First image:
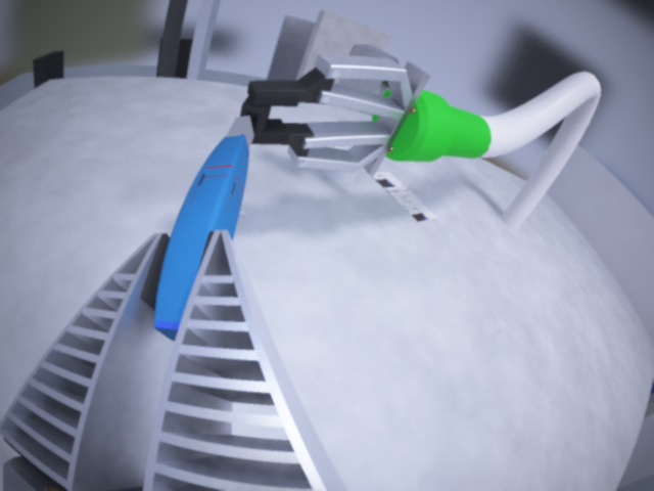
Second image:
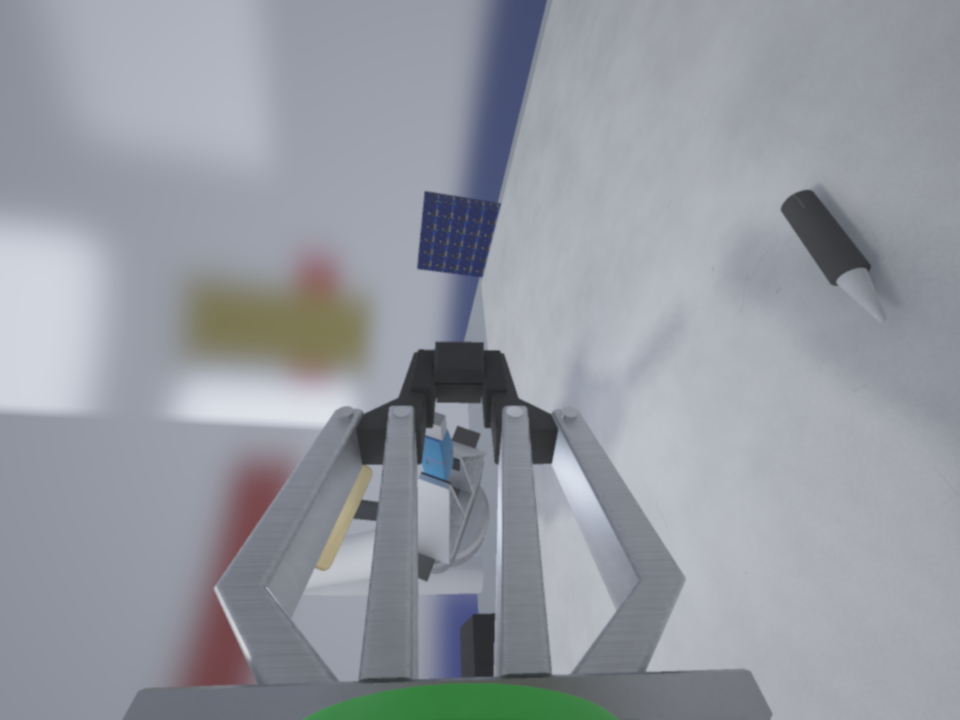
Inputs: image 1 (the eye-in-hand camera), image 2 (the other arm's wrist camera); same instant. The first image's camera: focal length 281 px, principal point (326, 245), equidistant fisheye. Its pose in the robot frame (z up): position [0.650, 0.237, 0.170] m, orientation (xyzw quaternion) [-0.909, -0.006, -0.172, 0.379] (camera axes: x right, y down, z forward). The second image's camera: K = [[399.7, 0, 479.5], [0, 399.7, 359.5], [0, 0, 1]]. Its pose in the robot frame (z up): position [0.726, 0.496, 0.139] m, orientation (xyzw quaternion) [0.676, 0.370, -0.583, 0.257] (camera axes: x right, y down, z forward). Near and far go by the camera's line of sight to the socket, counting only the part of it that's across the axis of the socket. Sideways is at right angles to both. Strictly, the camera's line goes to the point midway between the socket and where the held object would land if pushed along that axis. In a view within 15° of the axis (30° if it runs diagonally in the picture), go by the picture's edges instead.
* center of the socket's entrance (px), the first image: (250, 121)
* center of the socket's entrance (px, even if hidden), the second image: (459, 388)
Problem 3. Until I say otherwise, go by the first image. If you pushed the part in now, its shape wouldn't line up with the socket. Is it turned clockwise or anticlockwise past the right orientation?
It's turned anticlockwise past it.
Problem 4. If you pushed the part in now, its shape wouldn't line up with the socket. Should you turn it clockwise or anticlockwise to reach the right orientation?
Turn it clockwise.
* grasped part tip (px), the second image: (432, 417)
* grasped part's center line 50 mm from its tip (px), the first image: (210, 215)
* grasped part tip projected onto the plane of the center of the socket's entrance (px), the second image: (429, 393)
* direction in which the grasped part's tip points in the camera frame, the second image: [0.05, -0.55, -0.84]
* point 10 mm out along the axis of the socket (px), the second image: (458, 399)
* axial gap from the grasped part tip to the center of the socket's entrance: 23 mm
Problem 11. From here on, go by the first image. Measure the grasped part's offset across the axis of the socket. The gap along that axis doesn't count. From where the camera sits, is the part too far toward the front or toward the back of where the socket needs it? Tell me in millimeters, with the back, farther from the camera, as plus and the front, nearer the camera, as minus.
-11 mm
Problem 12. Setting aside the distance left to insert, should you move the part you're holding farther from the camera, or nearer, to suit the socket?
Farther
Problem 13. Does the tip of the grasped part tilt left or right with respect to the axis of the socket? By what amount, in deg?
left, 3 degrees
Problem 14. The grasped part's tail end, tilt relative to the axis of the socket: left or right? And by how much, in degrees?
right, 3 degrees
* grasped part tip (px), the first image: (245, 126)
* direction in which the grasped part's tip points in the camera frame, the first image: [-0.01, -0.80, 0.60]
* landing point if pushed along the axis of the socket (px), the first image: (258, 103)
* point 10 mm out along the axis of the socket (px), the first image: (245, 131)
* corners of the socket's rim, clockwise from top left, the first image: (246, 111), (258, 114), (255, 131), (243, 128)
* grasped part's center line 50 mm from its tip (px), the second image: (437, 458)
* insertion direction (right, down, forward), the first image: [0.04, -0.79, 0.61]
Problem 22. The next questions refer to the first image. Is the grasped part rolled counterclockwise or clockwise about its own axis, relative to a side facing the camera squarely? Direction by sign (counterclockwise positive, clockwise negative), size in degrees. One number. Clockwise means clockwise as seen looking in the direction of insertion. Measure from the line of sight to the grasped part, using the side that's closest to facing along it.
33
